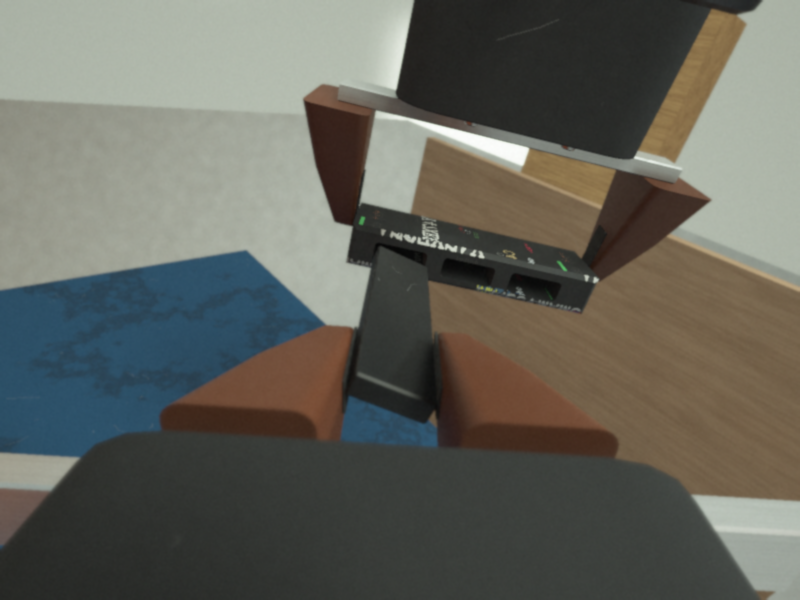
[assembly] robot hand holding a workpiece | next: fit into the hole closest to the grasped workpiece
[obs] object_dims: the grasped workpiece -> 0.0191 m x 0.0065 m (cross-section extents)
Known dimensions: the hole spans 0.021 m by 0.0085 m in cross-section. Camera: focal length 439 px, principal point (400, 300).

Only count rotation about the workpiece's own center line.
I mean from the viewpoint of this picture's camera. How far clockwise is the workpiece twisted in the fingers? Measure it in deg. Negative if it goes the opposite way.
22
